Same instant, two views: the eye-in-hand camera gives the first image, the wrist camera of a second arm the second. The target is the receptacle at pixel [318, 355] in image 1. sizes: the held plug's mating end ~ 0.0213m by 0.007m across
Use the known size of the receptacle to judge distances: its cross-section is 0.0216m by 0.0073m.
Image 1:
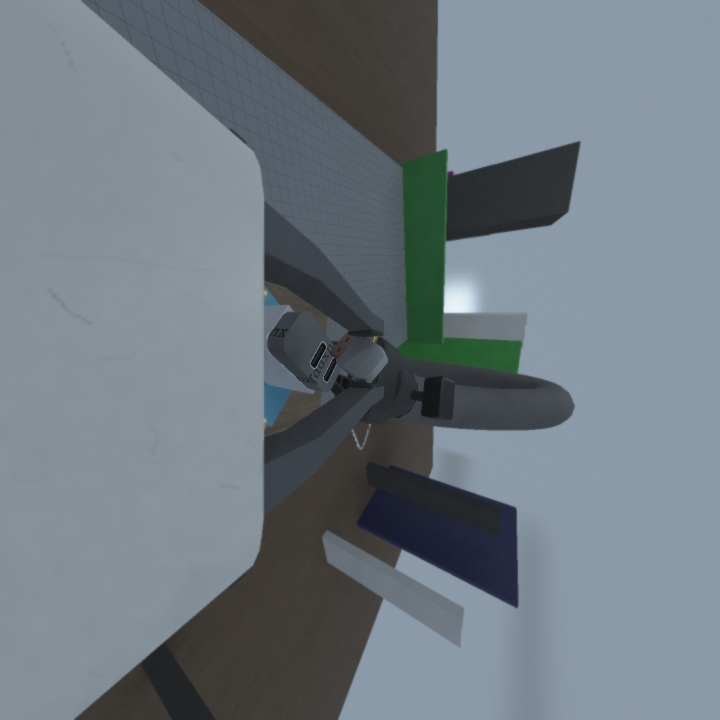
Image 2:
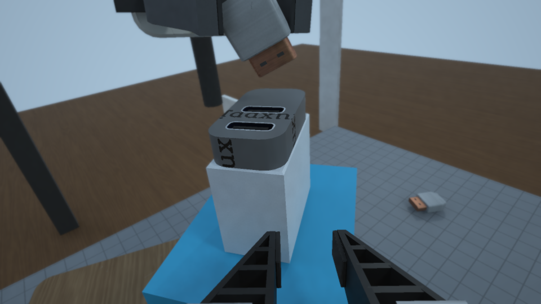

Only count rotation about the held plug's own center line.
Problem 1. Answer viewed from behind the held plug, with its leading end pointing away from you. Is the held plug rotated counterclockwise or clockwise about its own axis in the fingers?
Clockwise

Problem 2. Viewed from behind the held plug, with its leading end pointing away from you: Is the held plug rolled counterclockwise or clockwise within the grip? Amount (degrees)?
Clockwise, 28°

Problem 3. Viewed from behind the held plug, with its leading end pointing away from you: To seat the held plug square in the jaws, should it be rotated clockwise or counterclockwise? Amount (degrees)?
Counterclockwise, 28°

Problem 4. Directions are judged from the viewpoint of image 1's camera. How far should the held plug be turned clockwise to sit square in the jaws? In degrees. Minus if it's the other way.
-28
